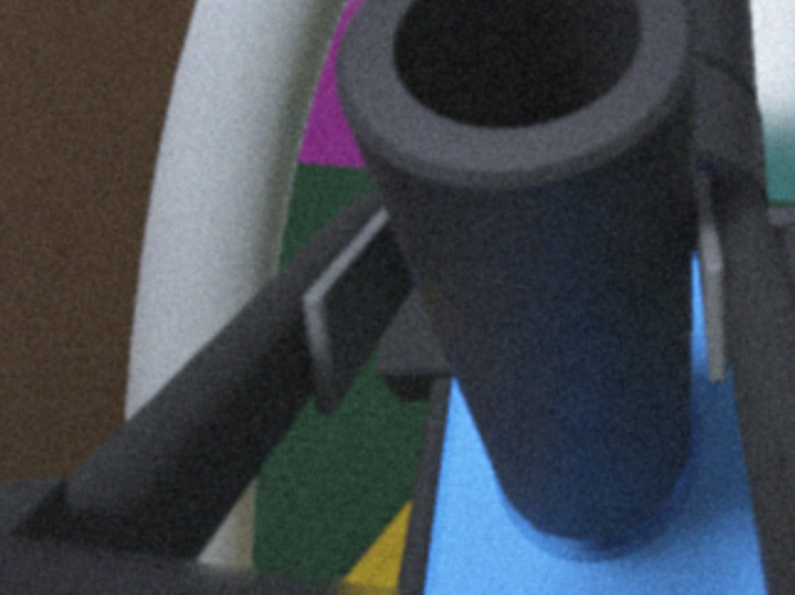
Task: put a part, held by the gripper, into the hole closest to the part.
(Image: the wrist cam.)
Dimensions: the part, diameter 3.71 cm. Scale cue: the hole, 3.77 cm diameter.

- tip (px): (592, 429)
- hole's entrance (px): (598, 441)
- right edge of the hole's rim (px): (692, 441)
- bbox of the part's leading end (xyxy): [491, 335, 690, 539]
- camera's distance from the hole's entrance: 20.3 cm
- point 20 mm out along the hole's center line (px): (588, 421)

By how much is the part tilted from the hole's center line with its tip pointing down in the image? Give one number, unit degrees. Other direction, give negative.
10

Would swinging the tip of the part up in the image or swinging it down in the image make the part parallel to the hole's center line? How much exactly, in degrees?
up, 10°

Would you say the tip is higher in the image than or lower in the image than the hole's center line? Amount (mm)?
lower, 0.2 mm
